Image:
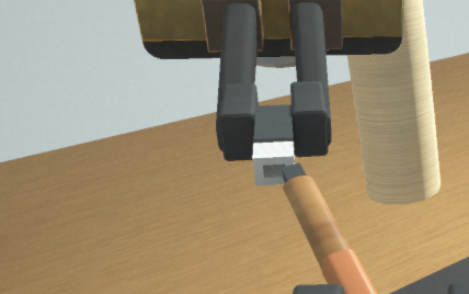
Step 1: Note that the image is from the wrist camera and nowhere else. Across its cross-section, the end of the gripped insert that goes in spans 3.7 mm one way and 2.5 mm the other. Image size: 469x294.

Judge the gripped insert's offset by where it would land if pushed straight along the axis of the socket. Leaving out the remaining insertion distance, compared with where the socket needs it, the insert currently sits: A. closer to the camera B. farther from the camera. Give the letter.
A
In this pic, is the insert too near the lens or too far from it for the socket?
Too near
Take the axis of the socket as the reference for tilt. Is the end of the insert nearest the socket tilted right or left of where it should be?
left
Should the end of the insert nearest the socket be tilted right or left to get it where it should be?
right
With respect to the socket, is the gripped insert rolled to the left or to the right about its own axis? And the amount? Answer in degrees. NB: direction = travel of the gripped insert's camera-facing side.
0°
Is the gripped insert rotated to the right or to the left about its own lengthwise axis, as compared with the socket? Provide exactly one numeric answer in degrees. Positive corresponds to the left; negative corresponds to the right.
0
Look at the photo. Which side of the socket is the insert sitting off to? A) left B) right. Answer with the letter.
B
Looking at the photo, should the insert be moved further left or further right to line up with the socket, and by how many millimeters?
Further left, 3.1 mm
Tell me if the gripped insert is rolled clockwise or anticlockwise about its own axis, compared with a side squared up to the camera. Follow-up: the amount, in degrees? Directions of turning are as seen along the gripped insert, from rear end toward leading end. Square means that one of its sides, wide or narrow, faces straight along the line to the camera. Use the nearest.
clockwise, 18°
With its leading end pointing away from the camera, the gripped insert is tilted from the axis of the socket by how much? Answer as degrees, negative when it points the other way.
-6
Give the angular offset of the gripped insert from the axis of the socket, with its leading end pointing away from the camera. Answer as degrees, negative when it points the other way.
-6
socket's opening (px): [274, 171]
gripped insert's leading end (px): [290, 169]
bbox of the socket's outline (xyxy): [262, 164, 286, 178]
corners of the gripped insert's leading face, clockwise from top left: [281, 166], [299, 162], [300, 172], [281, 176]
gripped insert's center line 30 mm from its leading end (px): [346, 278]
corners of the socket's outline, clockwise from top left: [262, 165], [285, 164], [286, 176], [264, 178]
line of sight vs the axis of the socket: 33°
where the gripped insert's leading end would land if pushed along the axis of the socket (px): [290, 166]
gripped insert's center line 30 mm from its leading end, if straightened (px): [294, 272]
